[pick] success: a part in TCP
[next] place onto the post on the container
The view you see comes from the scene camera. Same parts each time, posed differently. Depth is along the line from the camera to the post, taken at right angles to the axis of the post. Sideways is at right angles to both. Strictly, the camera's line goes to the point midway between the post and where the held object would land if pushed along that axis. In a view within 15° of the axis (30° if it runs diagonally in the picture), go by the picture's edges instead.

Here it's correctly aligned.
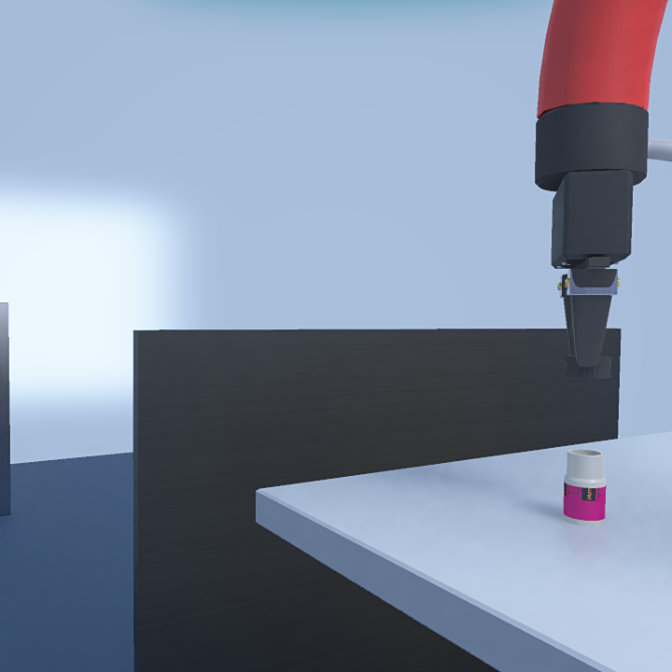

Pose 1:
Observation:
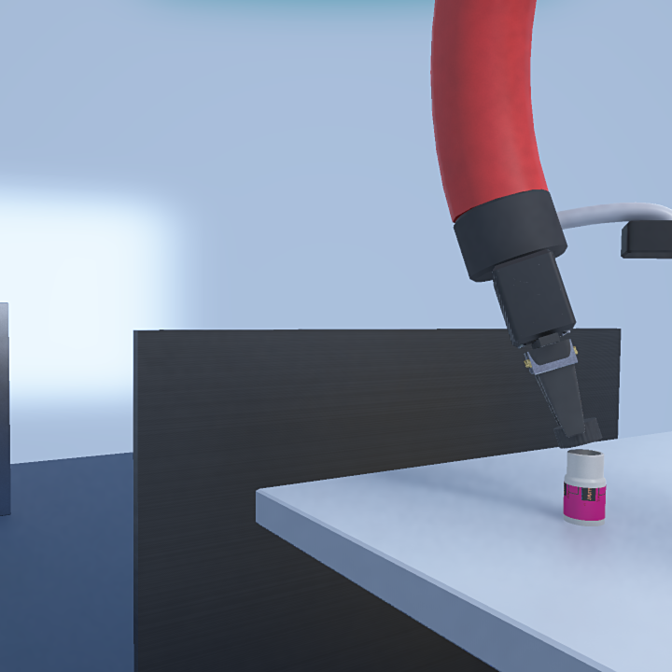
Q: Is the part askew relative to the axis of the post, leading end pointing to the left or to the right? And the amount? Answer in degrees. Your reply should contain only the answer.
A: Right, 19 degrees
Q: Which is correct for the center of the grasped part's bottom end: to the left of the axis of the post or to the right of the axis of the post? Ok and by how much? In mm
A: Left, 3.5 mm
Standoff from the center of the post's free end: 5.9 mm
